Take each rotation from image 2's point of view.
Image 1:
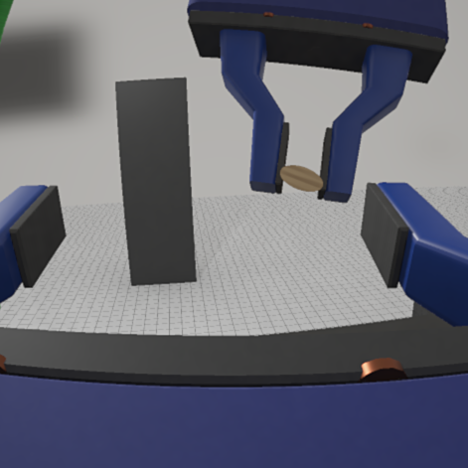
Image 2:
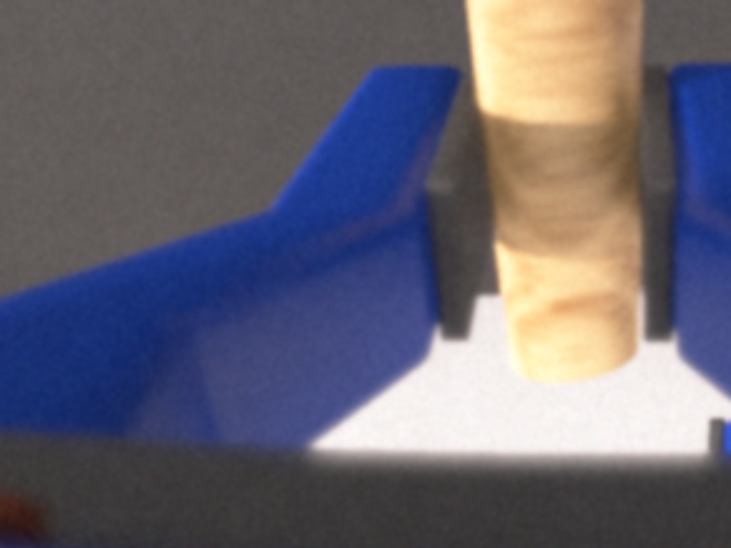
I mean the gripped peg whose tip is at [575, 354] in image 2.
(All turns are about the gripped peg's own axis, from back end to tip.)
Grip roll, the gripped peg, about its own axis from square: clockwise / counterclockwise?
counterclockwise
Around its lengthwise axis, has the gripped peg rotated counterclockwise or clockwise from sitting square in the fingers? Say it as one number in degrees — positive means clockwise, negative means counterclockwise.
-13
